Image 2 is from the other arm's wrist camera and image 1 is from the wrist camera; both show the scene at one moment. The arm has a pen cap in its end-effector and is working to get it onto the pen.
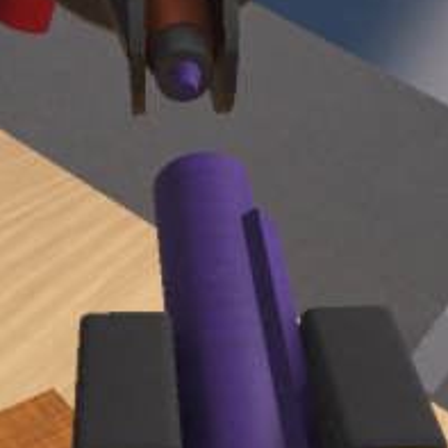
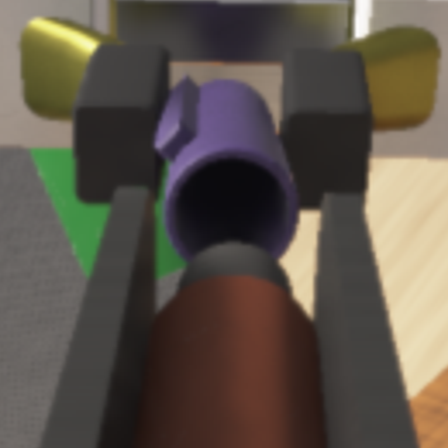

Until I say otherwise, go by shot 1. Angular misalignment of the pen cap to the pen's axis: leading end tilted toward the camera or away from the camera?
Toward
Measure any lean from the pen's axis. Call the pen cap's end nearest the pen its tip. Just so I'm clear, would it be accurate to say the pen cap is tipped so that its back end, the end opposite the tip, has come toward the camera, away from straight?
No
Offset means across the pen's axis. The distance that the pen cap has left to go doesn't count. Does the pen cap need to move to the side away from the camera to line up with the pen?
No
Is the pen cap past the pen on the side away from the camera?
Yes
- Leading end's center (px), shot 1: (200, 185)
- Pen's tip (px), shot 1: (186, 92)
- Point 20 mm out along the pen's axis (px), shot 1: (197, 162)
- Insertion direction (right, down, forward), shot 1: [-0.03, -0.65, 0.76]
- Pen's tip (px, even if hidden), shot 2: (235, 265)
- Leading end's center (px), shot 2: (231, 214)
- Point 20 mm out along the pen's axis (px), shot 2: (238, 172)
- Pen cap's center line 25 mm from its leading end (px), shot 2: (227, 166)
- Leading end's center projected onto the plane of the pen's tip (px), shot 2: (227, 310)
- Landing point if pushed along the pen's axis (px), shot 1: (189, 116)
